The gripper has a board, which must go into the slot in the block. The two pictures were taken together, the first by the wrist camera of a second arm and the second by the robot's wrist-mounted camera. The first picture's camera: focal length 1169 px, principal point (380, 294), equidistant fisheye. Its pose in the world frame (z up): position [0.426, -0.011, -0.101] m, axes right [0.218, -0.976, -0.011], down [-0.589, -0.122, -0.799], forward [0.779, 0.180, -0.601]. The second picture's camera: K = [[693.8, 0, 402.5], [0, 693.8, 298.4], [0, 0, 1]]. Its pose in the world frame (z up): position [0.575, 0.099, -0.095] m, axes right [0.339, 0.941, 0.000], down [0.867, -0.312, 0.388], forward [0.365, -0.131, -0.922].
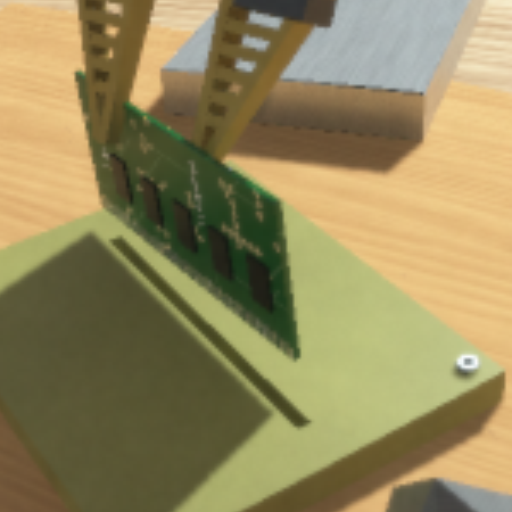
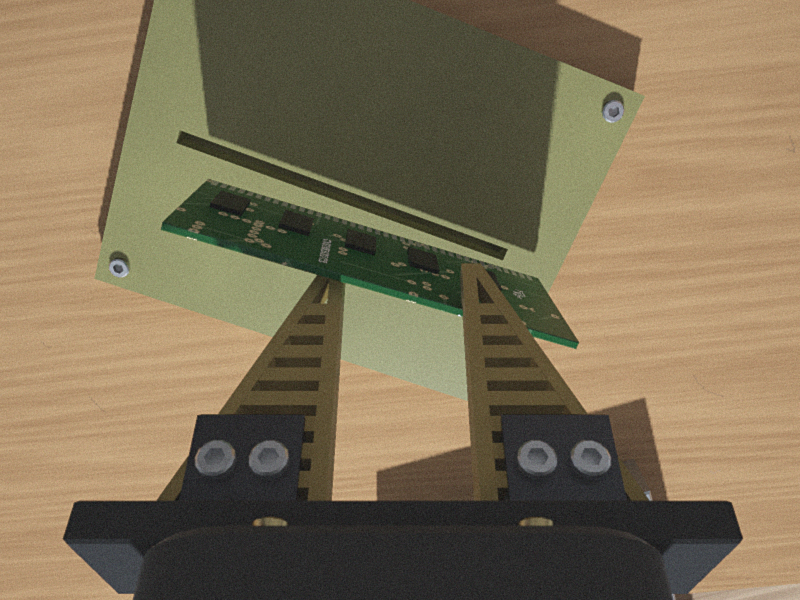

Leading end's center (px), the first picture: (189, 274)
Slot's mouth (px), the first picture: (198, 322)
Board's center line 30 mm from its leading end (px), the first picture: (169, 156)
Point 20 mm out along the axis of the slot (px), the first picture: (188, 246)
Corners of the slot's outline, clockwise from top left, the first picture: (109, 241), (121, 236), (310, 421), (297, 428)
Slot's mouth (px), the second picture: (347, 197)
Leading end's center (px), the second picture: (378, 233)
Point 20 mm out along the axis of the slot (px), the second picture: (340, 221)
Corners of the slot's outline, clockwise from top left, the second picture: (181, 130), (506, 248), (501, 260), (177, 143)
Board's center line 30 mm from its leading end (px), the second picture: (379, 276)
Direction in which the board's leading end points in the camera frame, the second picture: [-0.04, -0.37, 0.93]
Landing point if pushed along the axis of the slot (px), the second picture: (378, 226)
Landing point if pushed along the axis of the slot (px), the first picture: (192, 294)
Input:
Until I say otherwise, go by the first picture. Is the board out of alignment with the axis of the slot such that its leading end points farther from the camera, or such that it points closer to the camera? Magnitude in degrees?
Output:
Closer, 1 degree
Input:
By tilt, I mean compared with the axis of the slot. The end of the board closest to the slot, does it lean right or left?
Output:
It leans right.
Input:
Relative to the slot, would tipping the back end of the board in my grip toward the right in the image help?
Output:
Yes
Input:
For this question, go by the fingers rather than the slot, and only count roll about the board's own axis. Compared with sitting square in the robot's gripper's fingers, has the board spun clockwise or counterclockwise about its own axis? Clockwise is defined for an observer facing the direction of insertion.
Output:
Clockwise
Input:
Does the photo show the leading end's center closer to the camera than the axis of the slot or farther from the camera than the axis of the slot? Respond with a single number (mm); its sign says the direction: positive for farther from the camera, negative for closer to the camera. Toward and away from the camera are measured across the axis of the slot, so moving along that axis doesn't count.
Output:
10.2
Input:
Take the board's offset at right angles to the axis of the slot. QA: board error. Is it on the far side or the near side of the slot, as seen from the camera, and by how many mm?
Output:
Far side, 10.2 mm
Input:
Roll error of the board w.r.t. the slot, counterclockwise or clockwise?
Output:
Counterclockwise
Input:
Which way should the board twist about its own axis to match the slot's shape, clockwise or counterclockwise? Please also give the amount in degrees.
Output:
Clockwise, 2 degrees
